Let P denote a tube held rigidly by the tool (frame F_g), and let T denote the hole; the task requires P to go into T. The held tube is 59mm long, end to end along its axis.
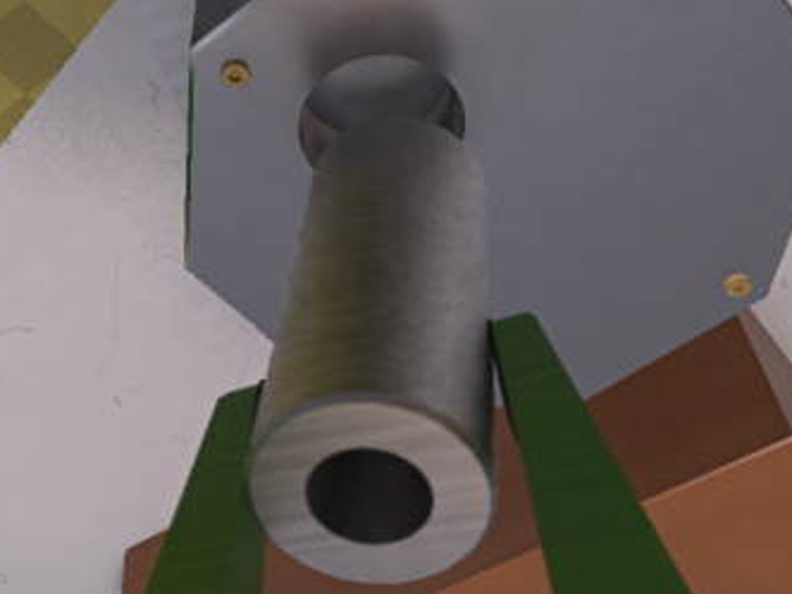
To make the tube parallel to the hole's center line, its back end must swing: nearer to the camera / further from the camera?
further

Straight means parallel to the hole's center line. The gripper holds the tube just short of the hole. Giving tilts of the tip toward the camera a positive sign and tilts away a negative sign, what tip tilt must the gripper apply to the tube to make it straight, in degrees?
+7°

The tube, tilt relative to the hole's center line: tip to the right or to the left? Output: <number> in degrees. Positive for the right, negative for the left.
7

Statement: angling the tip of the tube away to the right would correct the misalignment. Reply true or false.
false

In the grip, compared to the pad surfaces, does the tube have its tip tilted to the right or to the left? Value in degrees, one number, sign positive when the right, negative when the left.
7

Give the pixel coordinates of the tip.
[398, 194]

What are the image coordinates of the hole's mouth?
[381, 128]

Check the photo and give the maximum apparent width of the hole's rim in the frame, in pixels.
168

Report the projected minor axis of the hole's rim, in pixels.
140

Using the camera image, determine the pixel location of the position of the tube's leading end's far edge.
[407, 267]

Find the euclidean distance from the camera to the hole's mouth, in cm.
18.3 cm

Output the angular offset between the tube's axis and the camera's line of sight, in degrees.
31

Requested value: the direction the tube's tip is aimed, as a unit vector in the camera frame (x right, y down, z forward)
[0.12, -0.44, 0.89]

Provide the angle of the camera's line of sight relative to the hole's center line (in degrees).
33

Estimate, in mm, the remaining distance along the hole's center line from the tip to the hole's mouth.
19 mm

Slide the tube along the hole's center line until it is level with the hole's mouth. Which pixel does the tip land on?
[387, 124]

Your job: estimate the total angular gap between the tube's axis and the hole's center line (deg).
10
